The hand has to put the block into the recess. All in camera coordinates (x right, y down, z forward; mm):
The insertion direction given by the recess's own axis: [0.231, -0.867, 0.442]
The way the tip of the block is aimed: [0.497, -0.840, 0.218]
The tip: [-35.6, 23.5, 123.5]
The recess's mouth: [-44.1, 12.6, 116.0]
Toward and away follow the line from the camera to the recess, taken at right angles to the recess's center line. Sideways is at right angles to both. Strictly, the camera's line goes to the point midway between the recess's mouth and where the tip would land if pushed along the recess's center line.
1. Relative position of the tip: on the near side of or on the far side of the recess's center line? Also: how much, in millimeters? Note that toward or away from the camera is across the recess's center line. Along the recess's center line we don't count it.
far side, 7 mm

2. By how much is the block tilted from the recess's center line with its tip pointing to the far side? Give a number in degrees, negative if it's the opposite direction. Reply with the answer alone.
-17

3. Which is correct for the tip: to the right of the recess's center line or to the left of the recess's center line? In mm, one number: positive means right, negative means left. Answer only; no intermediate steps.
13

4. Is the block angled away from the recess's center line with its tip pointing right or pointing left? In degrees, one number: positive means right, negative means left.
11
